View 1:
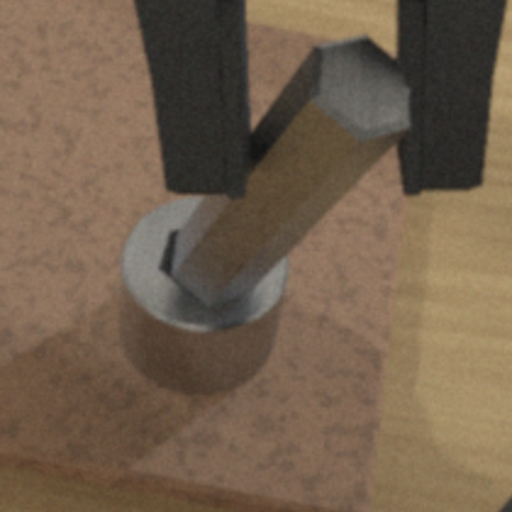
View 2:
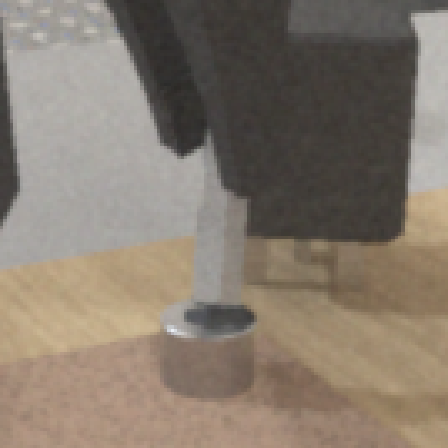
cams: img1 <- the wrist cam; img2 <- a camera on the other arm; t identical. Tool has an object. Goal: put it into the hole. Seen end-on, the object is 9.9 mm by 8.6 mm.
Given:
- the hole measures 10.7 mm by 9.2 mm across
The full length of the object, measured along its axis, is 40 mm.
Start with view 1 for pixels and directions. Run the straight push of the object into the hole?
Not yet. Swing the object's back end 14° to the left and 14° away from the viewer, pivoting on its tip. Turn it 8° clockwise, as seen from its back end. Shift the object 0.7 mm to the left and 1.9 mm away from the viewer. Then slide it straight in.
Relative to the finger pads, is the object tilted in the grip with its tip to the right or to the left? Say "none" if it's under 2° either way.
Left
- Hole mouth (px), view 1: (206, 258)
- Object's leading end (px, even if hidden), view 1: (212, 264)
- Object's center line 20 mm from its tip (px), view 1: (276, 188)
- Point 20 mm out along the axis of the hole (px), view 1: (220, 130)
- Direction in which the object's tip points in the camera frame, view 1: [-0.37, 0.45, 0.81]
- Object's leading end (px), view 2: (215, 305)
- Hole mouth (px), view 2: (208, 316)
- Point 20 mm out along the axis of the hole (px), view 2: (211, 216)
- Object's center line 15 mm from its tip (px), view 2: (221, 225)
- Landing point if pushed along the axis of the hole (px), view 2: (215, 312)
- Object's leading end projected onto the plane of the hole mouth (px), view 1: (211, 273)
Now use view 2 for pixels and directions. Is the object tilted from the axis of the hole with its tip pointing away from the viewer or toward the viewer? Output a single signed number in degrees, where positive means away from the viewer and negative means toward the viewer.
-20
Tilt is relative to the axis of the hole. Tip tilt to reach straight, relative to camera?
20° away from the camera.
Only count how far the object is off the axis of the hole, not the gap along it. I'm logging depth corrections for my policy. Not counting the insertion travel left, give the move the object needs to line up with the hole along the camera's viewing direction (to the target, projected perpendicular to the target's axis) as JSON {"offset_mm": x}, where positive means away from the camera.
{"offset_mm": -1.7}
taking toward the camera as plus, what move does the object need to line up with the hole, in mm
+1.7 mm
